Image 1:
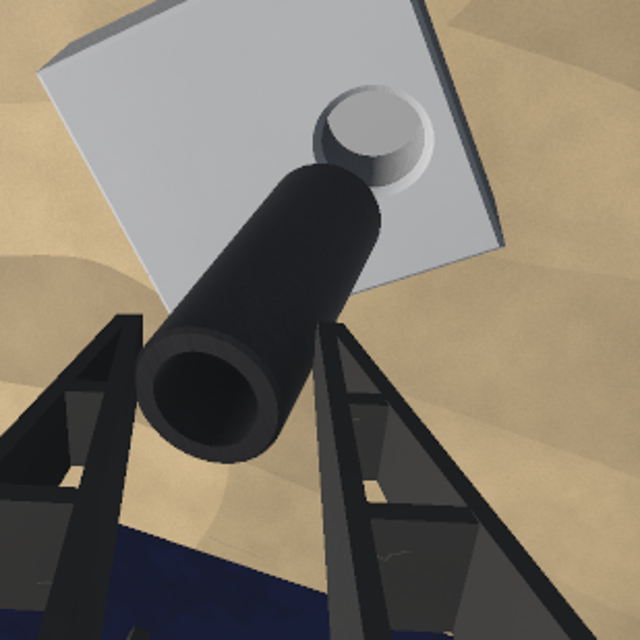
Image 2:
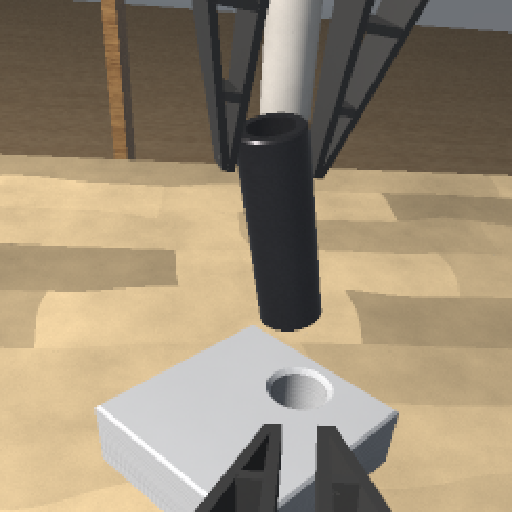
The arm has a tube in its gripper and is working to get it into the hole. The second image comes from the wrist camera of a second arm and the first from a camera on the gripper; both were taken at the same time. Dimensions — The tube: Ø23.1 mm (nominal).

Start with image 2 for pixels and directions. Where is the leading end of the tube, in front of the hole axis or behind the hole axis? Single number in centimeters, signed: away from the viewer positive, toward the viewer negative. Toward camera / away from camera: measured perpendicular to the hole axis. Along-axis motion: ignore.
-0.52

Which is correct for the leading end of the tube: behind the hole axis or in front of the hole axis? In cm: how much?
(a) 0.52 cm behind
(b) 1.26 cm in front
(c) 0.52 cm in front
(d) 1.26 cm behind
c

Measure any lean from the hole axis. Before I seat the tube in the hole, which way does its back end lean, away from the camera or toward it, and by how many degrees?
Toward the camera, by 4 degrees.

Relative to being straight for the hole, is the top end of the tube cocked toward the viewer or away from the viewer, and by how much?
Toward the viewer, 4°

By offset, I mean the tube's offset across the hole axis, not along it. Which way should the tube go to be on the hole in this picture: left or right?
right

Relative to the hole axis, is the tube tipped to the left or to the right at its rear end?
left

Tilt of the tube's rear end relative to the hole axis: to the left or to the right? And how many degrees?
left, 10°
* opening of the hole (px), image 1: [372, 143]
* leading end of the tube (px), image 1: [323, 217]
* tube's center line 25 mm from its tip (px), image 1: [288, 271]
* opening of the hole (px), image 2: [299, 387]
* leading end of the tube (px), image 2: [290, 312]
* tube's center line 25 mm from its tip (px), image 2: [284, 252]
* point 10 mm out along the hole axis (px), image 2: [301, 369]
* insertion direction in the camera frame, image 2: [-0.08, 0.74, 0.67]
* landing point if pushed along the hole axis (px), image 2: [281, 393]
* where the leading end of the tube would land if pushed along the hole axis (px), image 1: [335, 147]

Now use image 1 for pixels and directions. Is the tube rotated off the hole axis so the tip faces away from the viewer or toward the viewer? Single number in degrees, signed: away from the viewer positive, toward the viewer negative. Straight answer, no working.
1
